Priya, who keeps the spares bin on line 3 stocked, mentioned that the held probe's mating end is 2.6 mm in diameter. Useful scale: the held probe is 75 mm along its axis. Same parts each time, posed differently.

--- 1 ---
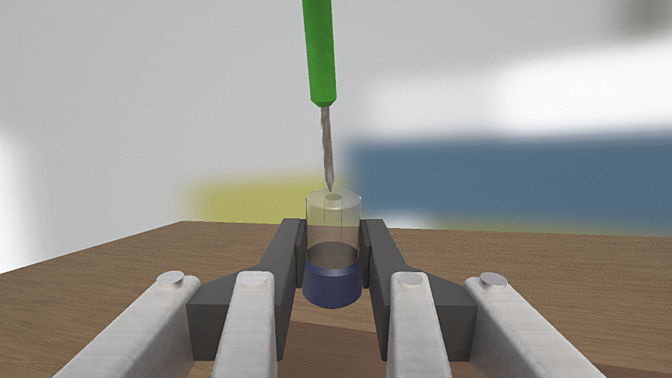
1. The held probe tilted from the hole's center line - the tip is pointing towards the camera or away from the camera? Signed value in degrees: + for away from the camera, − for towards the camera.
5

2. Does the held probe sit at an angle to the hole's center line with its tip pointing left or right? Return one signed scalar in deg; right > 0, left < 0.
4

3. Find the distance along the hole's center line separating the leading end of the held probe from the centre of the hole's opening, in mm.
0.2 mm

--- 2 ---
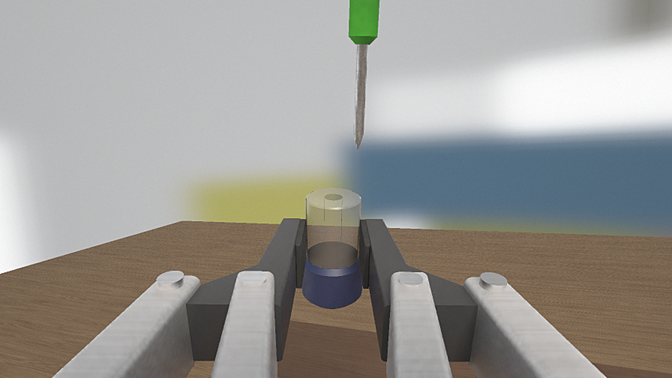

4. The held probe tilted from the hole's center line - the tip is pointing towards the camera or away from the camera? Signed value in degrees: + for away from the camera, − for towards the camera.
0

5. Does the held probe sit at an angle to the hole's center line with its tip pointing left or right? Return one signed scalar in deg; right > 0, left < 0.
0

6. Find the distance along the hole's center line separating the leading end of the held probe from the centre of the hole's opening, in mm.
14.6 mm

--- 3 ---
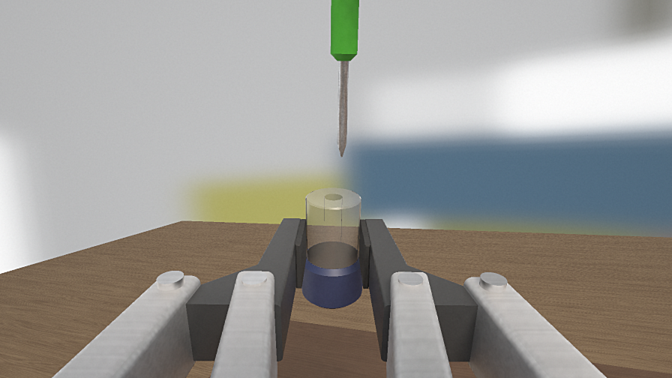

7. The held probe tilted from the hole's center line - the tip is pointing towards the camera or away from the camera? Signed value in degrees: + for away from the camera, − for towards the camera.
0

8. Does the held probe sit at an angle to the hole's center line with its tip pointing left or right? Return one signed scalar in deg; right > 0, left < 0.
0

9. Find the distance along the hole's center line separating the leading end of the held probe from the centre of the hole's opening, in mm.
10.9 mm

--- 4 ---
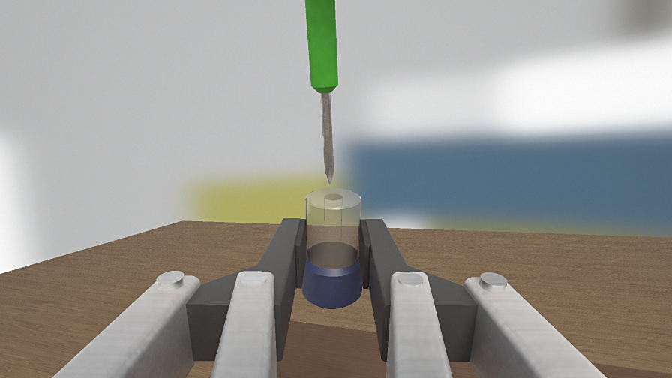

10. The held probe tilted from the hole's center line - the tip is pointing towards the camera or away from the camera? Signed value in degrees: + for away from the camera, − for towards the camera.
4

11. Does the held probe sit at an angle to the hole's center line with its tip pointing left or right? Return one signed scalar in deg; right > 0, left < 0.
3

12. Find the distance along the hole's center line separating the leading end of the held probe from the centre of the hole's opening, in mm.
3.8 mm

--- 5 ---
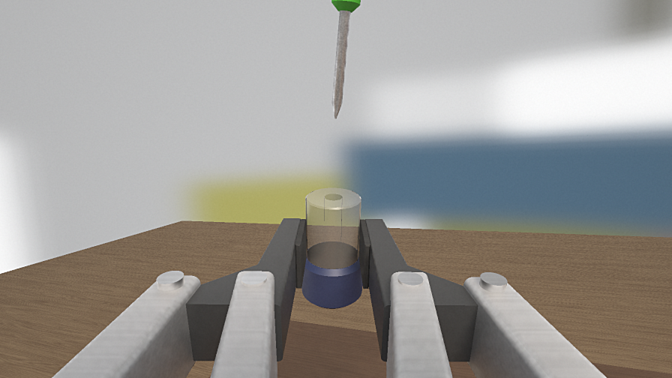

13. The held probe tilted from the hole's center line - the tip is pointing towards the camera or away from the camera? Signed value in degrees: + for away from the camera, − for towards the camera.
-2

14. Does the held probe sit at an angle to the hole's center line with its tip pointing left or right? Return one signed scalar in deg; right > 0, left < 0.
-4

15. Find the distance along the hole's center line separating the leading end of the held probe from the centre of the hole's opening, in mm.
21.9 mm

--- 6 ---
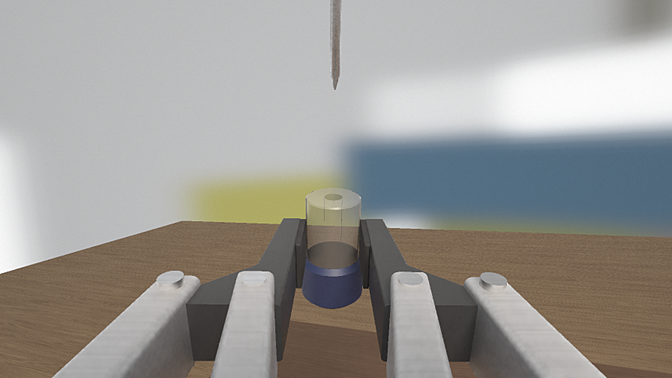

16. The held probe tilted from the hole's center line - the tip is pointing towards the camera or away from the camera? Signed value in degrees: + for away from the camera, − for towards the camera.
0

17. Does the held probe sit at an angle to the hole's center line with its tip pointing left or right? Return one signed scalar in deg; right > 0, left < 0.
0

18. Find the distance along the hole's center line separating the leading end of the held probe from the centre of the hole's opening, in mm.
28.9 mm

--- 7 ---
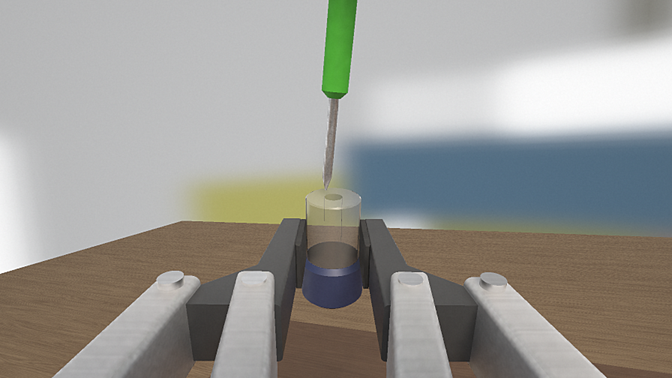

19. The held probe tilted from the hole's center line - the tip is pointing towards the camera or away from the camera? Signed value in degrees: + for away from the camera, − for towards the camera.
-2

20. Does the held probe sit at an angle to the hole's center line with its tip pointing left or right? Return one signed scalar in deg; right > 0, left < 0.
-5

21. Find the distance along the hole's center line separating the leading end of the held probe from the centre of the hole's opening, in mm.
2.1 mm

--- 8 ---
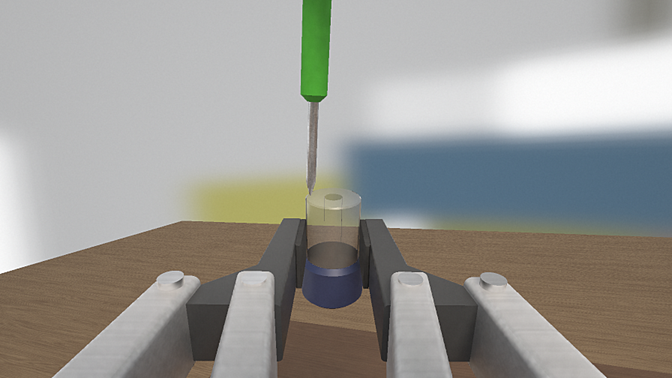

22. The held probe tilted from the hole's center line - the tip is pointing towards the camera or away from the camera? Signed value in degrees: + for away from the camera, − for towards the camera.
-2

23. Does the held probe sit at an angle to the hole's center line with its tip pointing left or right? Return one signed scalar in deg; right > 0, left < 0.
-2

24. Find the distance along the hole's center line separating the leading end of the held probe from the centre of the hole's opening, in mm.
1.3 mm
